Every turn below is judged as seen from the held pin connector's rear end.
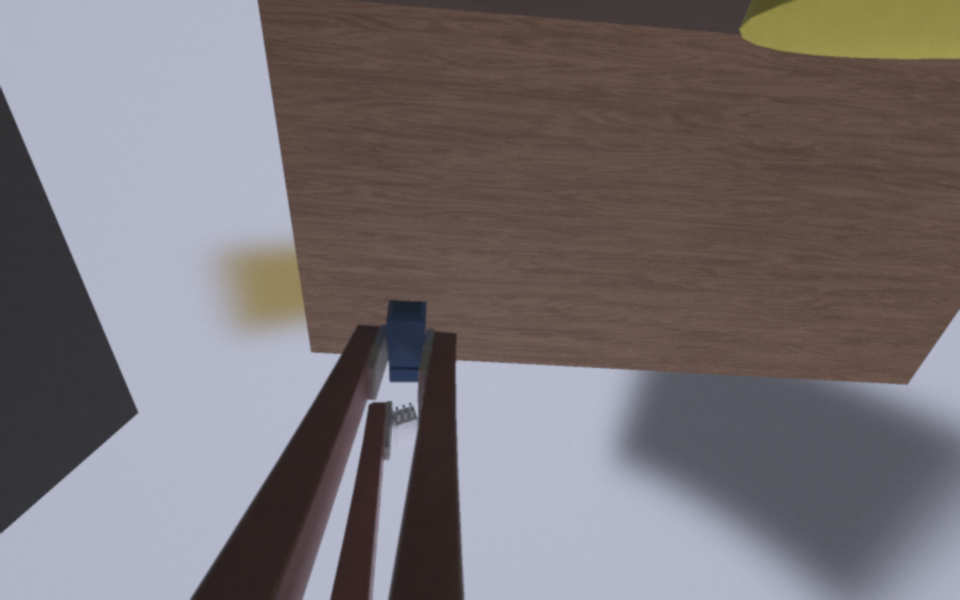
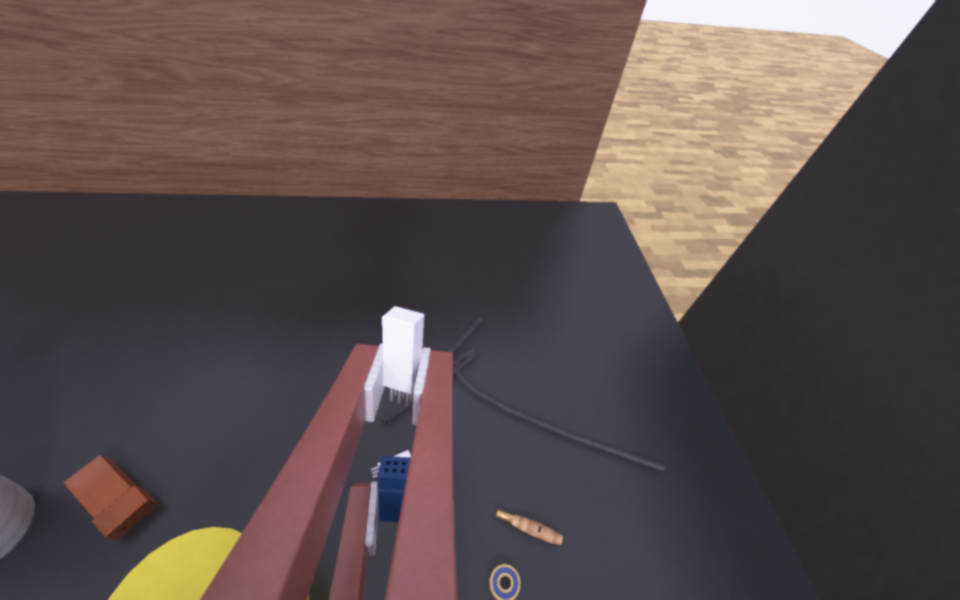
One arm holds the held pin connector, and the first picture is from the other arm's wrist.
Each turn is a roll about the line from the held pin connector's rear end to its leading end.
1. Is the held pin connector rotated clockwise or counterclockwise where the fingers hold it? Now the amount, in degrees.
clockwise, 18°
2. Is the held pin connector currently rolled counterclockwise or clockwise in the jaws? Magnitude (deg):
clockwise, 18°
